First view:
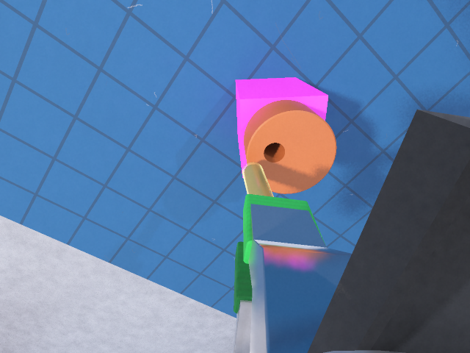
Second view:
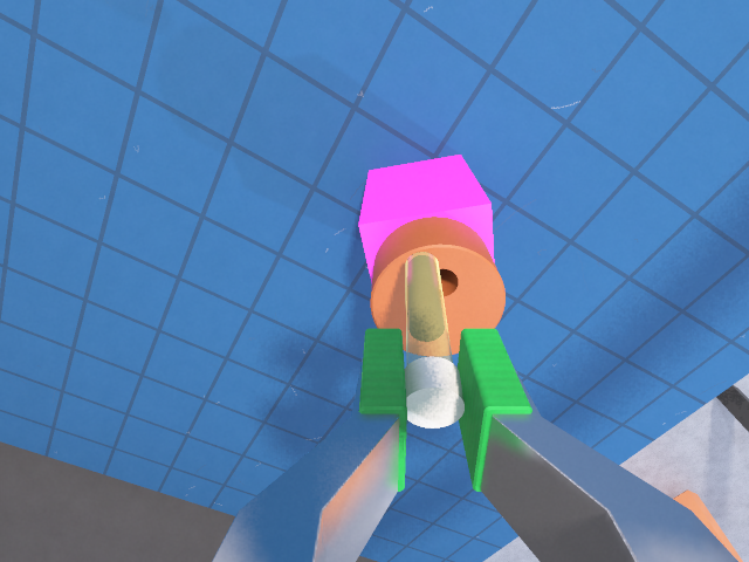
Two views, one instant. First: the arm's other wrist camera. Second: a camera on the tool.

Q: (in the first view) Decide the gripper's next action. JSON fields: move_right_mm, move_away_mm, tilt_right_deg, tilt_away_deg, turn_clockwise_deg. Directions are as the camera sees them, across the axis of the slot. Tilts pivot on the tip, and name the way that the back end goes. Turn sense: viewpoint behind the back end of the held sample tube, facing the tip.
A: {"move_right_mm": 15.9, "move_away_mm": -2.7, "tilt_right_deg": -3, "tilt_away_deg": -3, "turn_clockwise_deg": 0}
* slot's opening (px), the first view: (274, 152)
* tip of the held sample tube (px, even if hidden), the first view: (252, 170)
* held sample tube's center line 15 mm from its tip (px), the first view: (256, 183)
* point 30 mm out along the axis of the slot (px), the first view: (284, 176)
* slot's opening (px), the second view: (441, 283)
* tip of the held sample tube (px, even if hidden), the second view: (421, 264)
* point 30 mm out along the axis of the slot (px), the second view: (451, 328)
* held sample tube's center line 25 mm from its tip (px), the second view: (425, 306)
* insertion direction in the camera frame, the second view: [0.02, -0.50, 0.87]
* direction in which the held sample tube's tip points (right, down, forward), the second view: [0.03, -0.55, 0.83]
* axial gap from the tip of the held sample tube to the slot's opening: 9 mm
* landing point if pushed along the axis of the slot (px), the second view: (420, 254)
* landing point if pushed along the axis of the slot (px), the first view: (251, 164)
